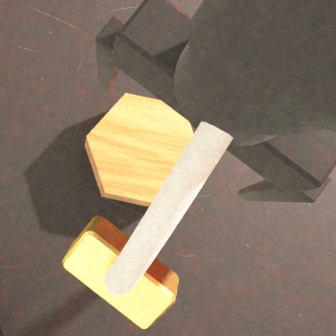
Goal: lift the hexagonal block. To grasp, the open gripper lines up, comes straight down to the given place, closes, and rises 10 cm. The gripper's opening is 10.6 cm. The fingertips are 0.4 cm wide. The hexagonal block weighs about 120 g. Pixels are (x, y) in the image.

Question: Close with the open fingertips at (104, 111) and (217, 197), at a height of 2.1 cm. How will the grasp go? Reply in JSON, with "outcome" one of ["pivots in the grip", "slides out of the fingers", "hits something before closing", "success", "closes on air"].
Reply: {"outcome": "success"}
